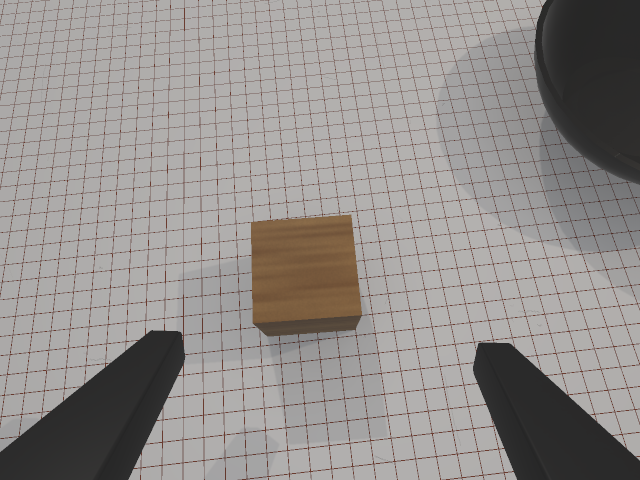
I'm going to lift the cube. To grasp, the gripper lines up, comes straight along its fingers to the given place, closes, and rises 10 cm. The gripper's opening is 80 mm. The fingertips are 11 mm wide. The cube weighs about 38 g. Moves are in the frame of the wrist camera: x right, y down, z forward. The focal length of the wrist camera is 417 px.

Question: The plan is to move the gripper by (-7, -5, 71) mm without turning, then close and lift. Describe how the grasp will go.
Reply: It's held firmly, and lifts cleanly.

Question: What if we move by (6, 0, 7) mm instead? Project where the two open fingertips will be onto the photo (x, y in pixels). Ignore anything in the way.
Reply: (213, 339) and (488, 349)

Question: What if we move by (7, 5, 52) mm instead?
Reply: (243, 324) and (443, 331)
